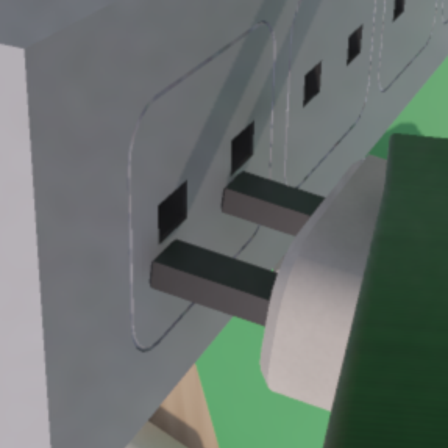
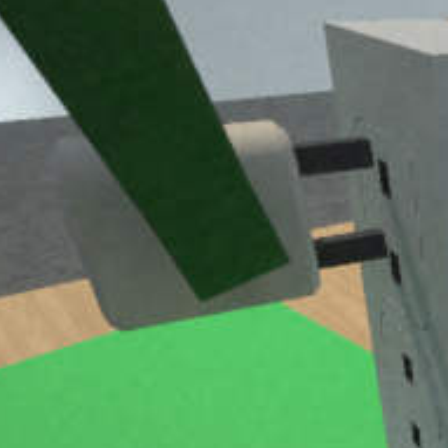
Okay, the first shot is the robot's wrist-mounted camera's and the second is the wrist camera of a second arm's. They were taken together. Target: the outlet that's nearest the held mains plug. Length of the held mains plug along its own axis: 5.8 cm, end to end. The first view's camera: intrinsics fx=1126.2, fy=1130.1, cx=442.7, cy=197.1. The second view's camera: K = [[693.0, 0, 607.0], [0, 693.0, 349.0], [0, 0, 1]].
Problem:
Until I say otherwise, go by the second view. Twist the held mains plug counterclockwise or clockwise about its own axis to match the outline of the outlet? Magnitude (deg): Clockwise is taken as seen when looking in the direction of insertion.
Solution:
0°

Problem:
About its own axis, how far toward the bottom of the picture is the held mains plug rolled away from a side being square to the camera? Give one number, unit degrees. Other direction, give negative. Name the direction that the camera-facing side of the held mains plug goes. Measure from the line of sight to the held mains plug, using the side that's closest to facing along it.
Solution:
18

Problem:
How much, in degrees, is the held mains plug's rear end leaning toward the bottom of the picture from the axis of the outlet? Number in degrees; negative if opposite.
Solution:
-1

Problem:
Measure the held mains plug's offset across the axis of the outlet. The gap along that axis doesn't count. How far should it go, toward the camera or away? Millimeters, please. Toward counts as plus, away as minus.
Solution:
+3 mm

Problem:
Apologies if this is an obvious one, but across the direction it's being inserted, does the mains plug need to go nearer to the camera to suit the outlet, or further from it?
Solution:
nearer

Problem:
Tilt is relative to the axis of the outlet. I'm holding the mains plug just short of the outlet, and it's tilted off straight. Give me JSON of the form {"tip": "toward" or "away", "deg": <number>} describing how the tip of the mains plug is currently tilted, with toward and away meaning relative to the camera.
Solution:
{"tip": "toward", "deg": 7}

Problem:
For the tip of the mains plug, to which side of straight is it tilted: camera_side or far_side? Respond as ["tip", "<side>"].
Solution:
["tip", "camera_side"]
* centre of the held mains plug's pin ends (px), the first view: x=196, y=223
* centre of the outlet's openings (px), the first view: x=210, y=177
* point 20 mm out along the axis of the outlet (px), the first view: x=345, y=208
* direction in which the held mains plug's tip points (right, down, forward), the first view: [-0.95, -0.30, 0.11]
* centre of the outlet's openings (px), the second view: x=390, y=225
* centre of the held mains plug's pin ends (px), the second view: x=377, y=198
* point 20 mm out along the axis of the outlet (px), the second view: x=302, y=241
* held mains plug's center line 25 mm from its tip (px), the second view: x=262, y=214
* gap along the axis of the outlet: 1 mm
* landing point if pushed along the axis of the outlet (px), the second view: x=380, y=198
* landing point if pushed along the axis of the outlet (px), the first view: x=192, y=222

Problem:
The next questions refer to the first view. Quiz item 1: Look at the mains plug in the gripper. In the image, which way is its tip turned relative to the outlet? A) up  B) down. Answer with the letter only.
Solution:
A

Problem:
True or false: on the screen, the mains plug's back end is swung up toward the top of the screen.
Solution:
False
